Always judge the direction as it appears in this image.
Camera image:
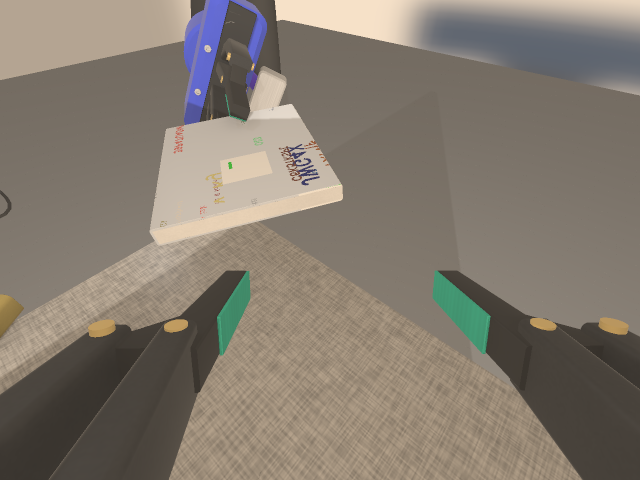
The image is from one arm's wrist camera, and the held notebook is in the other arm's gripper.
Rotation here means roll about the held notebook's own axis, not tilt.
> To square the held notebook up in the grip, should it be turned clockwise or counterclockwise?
clockwise
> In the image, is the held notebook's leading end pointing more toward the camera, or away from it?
toward
